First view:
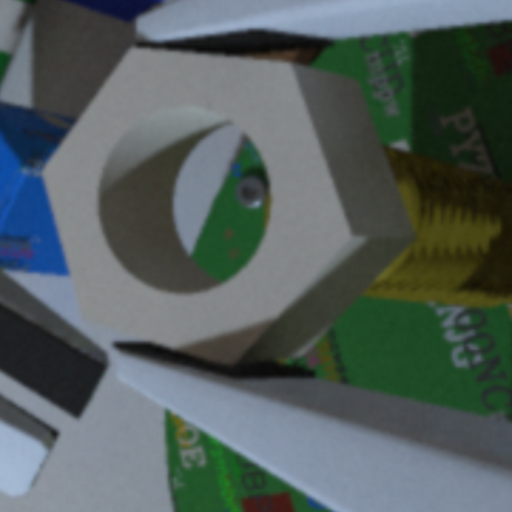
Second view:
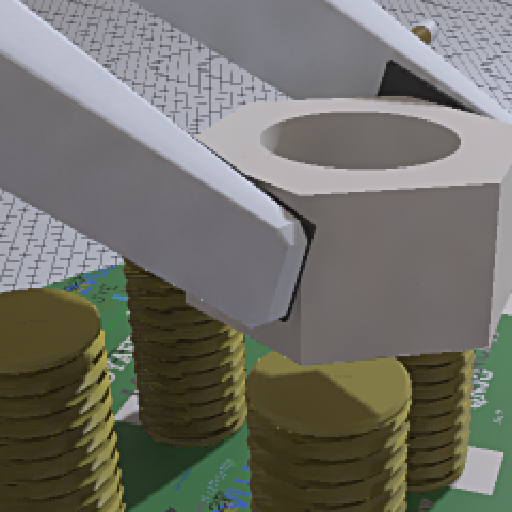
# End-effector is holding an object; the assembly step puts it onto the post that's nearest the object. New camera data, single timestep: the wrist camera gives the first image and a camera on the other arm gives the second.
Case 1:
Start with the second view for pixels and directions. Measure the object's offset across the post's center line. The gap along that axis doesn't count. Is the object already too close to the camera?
Yes
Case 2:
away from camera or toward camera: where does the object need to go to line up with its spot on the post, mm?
away from camera, 2.5 mm
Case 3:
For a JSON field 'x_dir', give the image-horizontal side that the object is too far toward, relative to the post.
right
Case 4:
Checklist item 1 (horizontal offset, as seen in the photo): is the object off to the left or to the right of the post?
Right
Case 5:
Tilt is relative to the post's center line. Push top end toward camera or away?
toward
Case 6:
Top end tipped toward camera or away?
away
